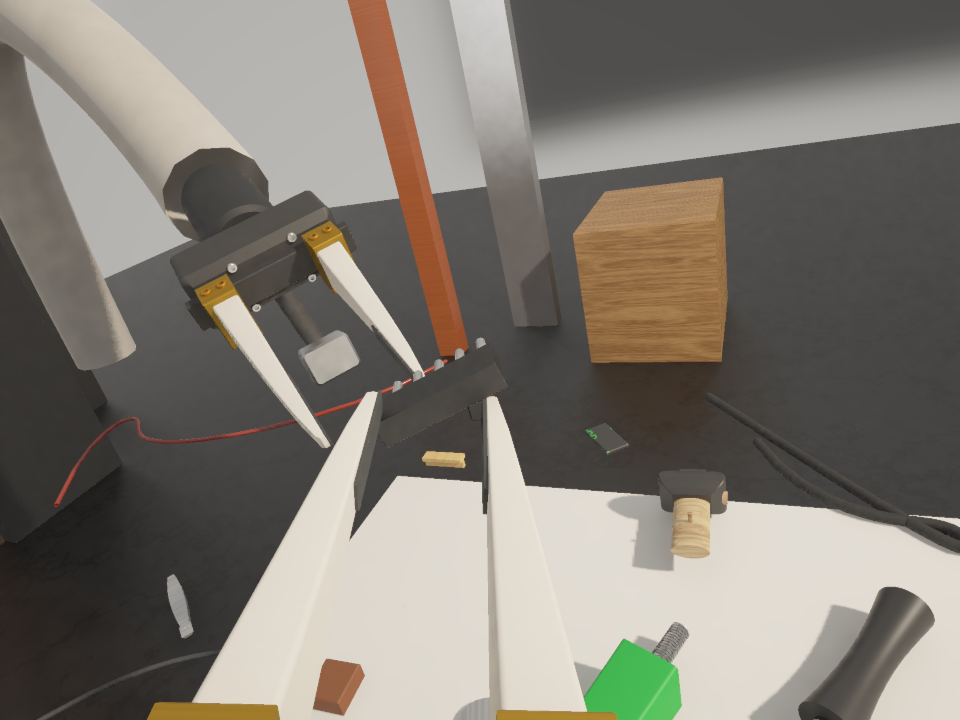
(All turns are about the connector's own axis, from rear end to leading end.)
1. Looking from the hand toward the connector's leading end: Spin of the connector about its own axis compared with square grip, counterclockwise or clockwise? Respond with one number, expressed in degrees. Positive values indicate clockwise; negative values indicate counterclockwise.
-30.6
